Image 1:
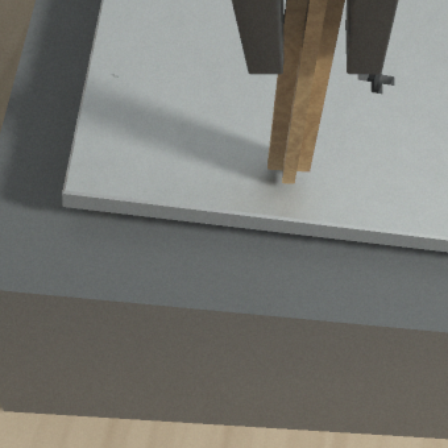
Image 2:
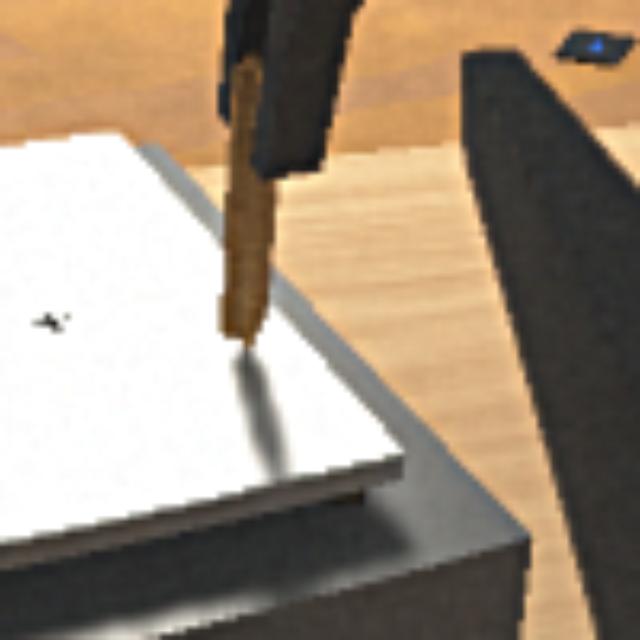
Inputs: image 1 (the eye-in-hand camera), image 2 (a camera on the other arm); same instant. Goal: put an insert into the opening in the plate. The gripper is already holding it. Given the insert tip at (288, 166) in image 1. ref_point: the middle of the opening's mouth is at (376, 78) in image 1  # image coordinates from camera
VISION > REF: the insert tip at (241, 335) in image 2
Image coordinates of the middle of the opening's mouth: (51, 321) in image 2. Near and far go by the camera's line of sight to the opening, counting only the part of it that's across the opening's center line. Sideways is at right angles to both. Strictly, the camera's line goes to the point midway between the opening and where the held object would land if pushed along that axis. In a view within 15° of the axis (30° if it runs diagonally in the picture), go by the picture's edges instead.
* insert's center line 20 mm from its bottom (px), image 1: (300, 91)
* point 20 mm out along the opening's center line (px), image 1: (413, 3)
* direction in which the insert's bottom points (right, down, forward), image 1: [-0.12, 0.52, 0.85]
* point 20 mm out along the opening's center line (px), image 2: (46, 202)
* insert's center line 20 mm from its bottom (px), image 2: (249, 220)
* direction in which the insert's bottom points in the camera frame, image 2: [-0.05, 0.90, 0.43]
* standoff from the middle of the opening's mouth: 2 mm
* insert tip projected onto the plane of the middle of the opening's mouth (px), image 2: (241, 345)
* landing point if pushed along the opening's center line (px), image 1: (286, 172)
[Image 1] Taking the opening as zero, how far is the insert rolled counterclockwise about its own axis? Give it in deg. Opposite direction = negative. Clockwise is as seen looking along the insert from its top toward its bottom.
0
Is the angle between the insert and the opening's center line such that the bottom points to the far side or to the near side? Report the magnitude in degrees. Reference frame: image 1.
far side, 3°
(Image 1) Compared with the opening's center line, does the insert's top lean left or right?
left
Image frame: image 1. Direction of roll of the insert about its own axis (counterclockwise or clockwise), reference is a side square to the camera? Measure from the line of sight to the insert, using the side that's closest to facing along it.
counterclockwise
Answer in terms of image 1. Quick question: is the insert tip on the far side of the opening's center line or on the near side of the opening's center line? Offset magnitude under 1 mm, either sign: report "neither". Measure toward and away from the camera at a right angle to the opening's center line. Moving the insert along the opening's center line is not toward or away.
near side
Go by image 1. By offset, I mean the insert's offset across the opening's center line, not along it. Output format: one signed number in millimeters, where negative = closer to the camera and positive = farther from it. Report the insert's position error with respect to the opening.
-28
